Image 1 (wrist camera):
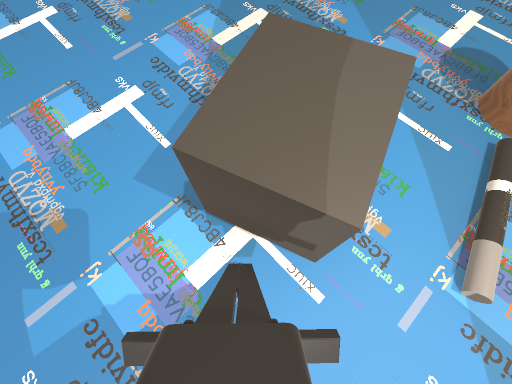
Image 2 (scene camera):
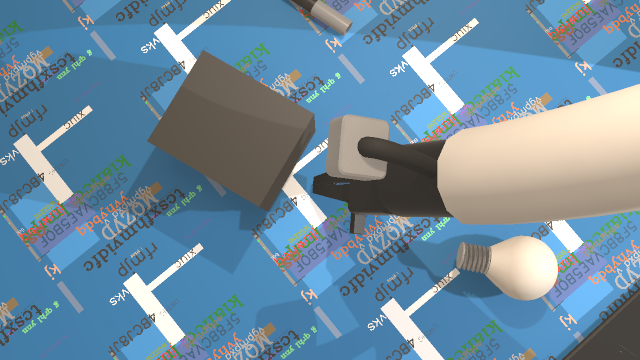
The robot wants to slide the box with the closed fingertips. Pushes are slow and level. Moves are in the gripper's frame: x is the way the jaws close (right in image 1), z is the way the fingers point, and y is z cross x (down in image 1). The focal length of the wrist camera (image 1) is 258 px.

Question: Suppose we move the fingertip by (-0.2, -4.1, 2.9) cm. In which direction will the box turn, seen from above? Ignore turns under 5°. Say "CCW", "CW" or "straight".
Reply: CW

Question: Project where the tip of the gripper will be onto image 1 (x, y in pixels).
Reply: (238, 200)

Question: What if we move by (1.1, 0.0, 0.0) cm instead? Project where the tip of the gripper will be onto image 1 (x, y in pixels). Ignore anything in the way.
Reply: (256, 266)
